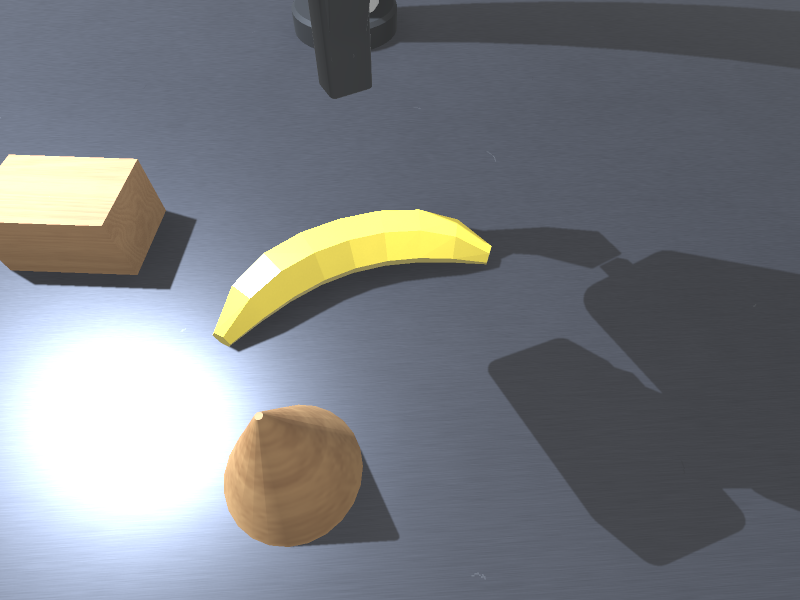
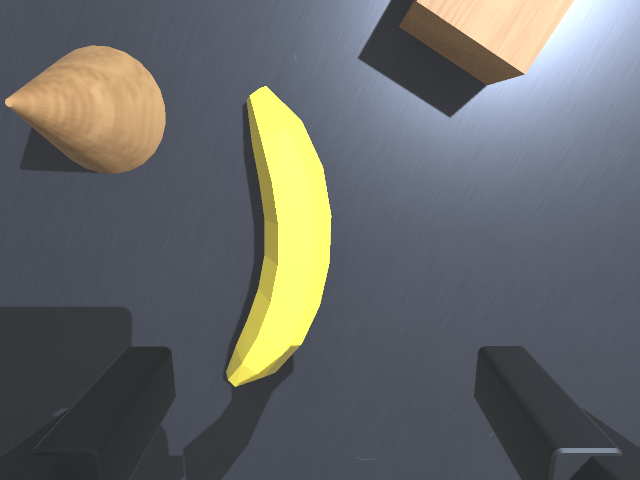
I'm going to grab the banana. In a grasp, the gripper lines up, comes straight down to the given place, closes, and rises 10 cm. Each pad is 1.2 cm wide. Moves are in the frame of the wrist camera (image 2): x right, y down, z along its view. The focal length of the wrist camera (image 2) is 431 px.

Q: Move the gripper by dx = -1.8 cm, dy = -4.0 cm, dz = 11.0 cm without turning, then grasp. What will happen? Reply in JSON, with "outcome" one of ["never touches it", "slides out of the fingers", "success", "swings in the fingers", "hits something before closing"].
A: {"outcome": "success"}

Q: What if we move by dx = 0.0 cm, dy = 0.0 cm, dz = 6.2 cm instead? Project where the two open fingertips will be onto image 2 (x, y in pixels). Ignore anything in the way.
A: [229, 323] and [416, 322]

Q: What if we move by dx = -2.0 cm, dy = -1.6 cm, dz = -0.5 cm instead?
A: [77, 311] and [393, 310]
